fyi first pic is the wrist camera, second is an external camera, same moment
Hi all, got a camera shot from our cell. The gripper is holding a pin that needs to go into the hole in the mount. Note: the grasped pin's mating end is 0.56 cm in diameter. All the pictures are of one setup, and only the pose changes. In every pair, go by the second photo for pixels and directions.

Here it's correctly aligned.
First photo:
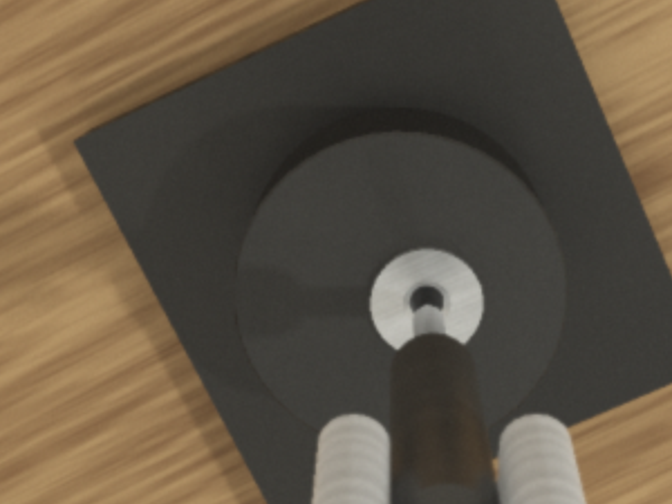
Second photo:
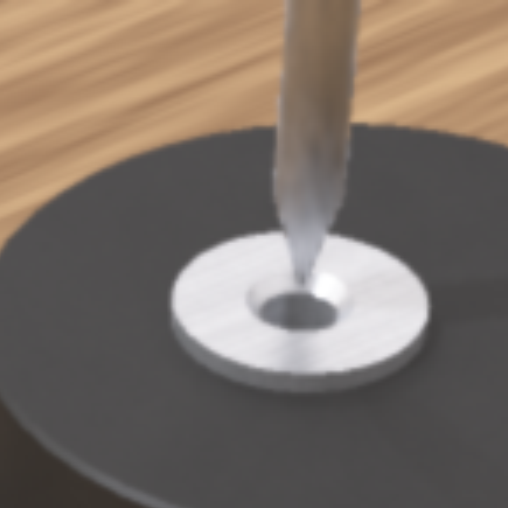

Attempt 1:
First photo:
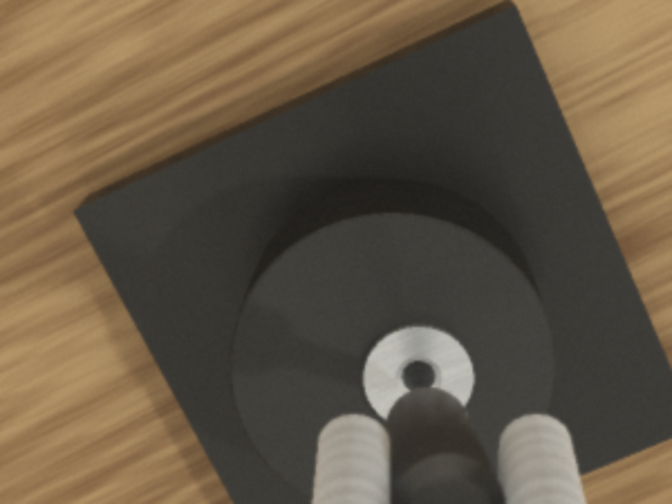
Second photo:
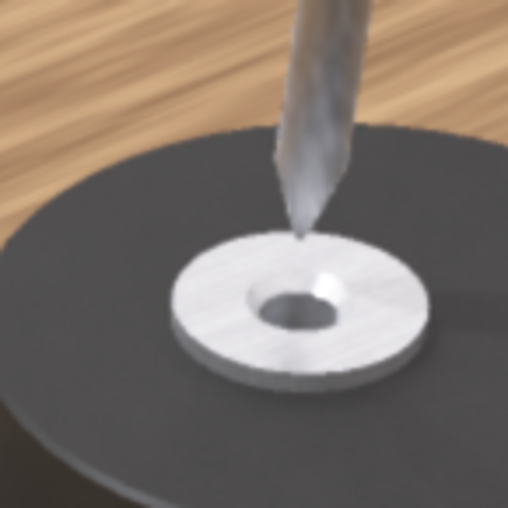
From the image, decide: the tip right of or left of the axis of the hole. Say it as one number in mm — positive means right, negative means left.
0
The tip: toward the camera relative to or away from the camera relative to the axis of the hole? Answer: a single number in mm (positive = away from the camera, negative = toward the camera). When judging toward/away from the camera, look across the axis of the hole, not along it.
+1
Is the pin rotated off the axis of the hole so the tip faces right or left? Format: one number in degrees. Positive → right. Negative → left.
-3
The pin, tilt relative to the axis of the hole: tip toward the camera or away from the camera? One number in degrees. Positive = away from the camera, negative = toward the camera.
+13

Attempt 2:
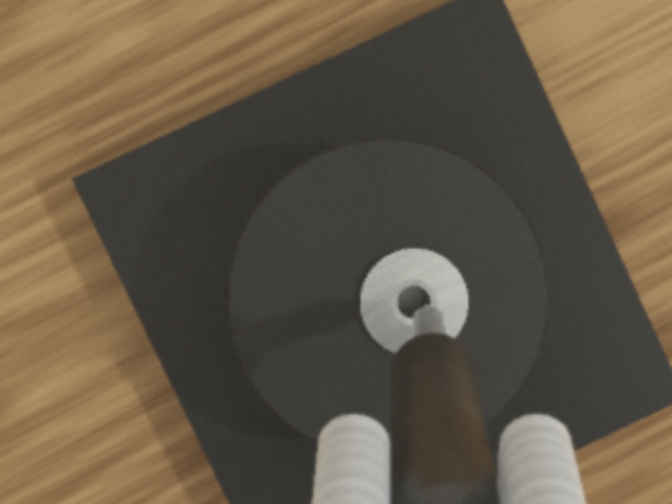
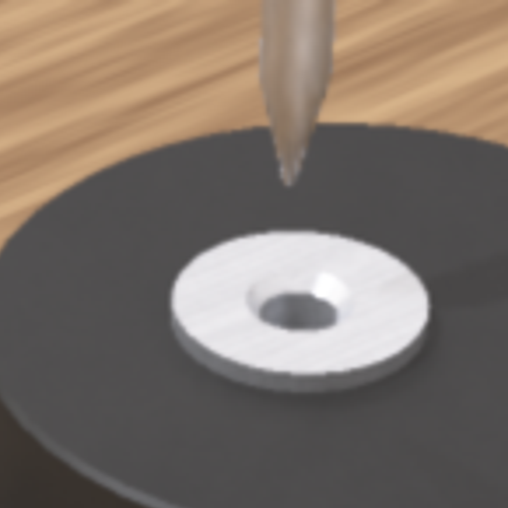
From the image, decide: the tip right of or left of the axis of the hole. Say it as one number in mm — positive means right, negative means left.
-2
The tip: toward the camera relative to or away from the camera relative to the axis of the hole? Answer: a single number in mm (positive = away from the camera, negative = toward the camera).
0
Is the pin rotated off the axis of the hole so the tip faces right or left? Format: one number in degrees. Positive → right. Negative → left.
+1
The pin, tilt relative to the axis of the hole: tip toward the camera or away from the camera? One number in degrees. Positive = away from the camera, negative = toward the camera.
-13

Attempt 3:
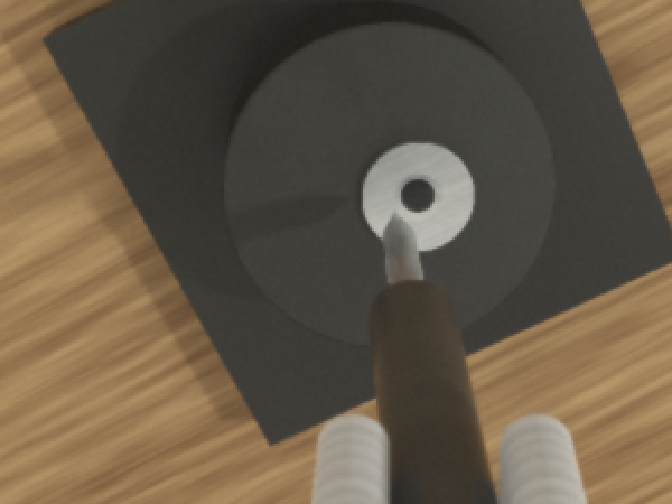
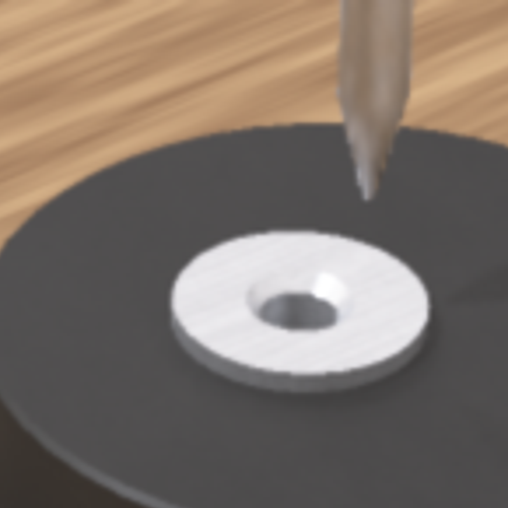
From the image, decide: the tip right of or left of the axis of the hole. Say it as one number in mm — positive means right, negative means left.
+5
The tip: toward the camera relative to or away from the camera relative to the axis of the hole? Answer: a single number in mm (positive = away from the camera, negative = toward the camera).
+2
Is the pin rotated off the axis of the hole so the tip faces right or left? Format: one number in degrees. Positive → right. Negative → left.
+2
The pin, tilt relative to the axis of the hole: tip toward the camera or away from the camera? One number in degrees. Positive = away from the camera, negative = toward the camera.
-10

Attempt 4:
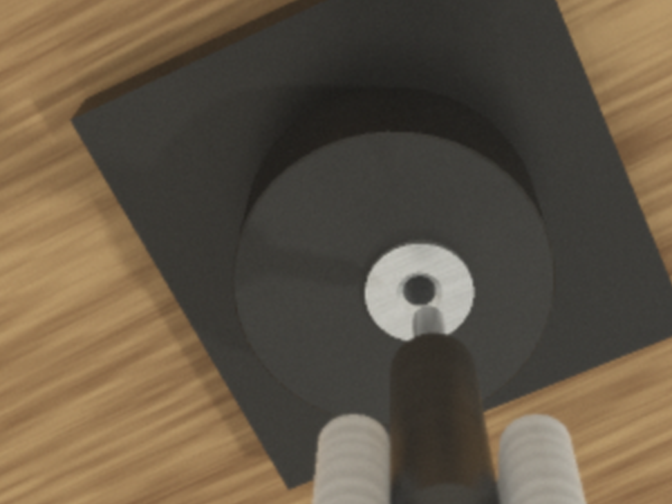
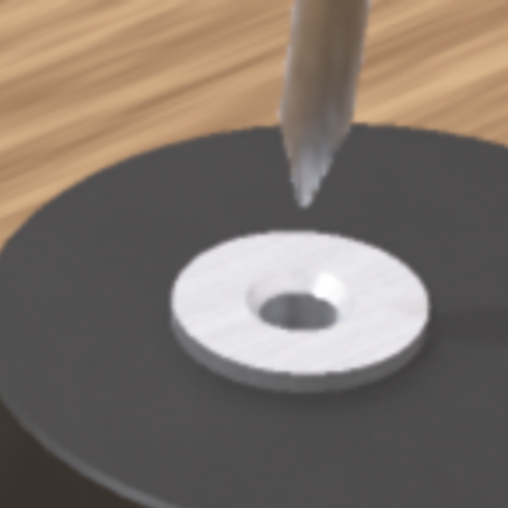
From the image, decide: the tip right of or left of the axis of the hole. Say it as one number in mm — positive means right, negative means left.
0
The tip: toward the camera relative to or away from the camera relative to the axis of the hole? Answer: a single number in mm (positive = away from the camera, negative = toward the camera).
-3
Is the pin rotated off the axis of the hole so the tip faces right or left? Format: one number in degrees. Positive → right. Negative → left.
-3
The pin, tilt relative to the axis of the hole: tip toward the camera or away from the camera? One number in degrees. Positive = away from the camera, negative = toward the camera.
+8
